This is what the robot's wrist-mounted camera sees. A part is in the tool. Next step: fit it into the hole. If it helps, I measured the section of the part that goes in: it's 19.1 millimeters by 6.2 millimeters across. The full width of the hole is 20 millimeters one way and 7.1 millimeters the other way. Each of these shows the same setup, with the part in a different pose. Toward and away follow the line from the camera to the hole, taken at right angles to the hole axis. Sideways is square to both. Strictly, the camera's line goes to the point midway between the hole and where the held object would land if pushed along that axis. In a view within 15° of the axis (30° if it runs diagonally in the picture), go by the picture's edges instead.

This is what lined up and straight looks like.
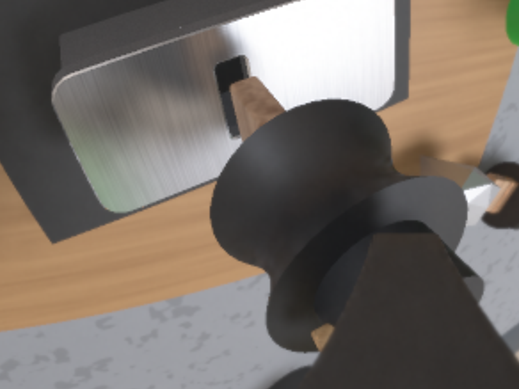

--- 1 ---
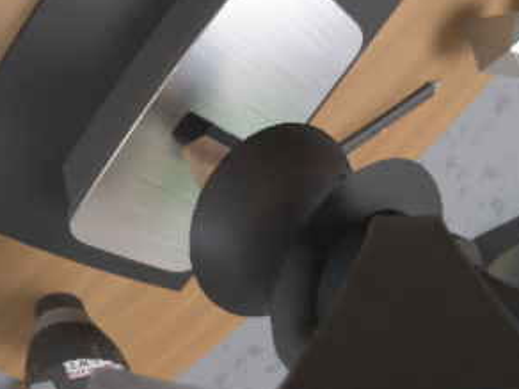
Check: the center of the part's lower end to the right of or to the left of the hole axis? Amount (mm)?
5.5 mm left

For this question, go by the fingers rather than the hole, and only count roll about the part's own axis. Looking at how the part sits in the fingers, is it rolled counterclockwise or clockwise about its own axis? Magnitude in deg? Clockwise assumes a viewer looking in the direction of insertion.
2 degrees clockwise
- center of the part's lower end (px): [207, 178]
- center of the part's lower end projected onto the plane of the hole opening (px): [191, 153]

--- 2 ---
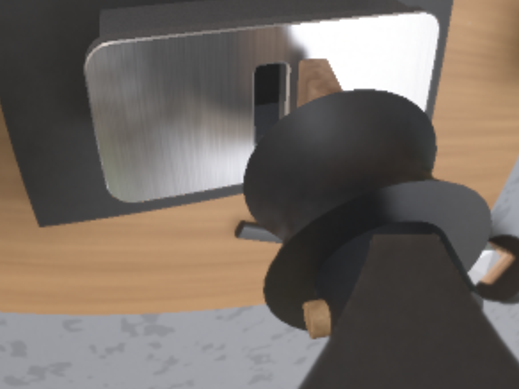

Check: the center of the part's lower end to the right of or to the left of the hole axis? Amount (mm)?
8.3 mm right

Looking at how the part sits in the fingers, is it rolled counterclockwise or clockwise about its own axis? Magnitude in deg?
8 degrees clockwise
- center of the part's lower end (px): [310, 95]
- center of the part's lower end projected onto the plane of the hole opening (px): [306, 90]

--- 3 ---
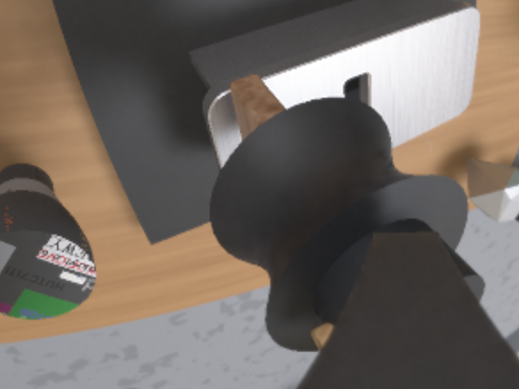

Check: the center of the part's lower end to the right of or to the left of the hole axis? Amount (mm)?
18.8 mm left

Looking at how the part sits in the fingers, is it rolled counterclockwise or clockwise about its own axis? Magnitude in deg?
0 degrees

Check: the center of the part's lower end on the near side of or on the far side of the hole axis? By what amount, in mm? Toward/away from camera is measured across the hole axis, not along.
27.3 mm to the near side
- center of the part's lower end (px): [249, 114]
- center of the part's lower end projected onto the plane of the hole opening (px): [240, 101]

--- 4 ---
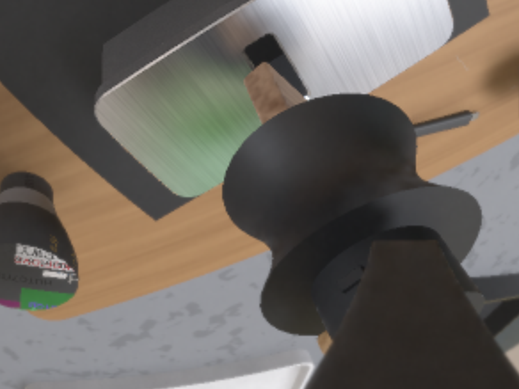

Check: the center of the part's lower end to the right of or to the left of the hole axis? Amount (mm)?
1.5 mm left

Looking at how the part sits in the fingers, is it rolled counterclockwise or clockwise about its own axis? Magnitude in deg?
31 degrees counterclockwise

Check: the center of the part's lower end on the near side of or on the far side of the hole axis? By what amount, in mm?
1.2 mm to the far side
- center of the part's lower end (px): [280, 94]
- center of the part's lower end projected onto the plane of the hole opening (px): [274, 81]

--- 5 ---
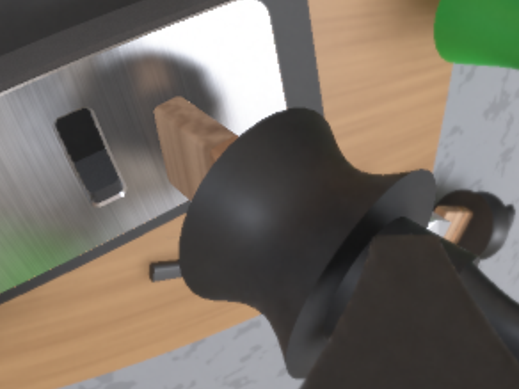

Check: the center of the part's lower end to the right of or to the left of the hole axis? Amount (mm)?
15.5 mm right

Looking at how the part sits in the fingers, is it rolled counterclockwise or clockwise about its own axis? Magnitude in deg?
6 degrees clockwise

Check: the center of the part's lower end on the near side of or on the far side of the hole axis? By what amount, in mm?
4.7 mm to the far side
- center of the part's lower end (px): [173, 140]
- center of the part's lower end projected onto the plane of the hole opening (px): [170, 136]

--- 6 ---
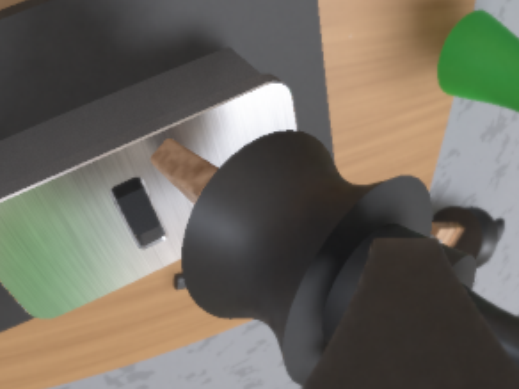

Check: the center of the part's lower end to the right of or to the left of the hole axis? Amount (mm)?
12.5 mm right

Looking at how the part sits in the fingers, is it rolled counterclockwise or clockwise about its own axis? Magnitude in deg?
18 degrees counterclockwise

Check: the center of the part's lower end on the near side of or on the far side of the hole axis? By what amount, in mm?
10.7 mm to the near side
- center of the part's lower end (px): [183, 174]
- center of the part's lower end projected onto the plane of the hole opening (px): [171, 155]

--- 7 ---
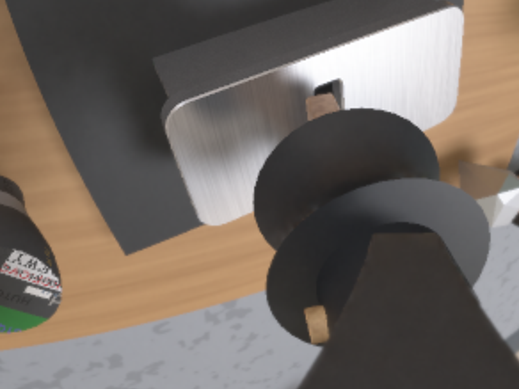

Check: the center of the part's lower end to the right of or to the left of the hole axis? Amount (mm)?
3.4 mm left

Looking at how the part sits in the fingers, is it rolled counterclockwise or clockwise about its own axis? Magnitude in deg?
2 degrees clockwise

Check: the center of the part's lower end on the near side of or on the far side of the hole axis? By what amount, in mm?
4.3 mm to the near side
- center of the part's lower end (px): [322, 130]
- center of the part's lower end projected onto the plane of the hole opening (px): [311, 118]
